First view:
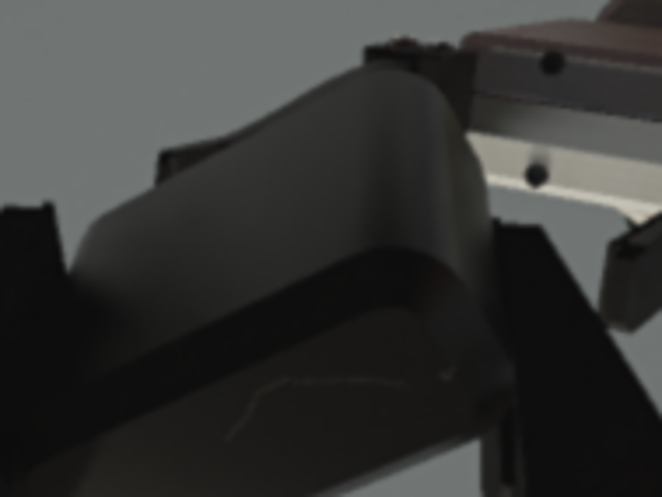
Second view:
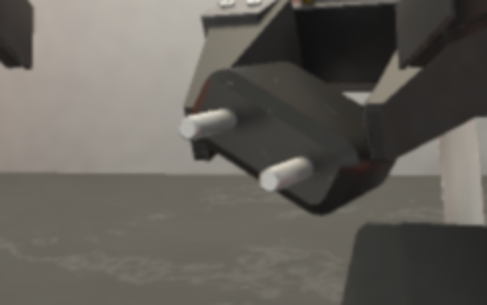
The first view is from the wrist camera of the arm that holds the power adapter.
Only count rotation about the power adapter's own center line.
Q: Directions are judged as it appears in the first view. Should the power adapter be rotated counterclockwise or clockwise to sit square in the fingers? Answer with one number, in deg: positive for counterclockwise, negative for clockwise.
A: -31
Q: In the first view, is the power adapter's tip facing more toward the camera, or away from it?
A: Away
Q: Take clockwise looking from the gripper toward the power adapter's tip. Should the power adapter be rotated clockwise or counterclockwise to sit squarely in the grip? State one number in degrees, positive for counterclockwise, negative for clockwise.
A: -31
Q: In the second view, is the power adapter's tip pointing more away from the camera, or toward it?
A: Toward
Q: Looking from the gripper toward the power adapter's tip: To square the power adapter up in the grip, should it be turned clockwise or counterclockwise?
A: Clockwise
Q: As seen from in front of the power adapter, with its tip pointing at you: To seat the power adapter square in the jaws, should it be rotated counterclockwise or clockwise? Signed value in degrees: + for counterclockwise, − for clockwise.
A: 31
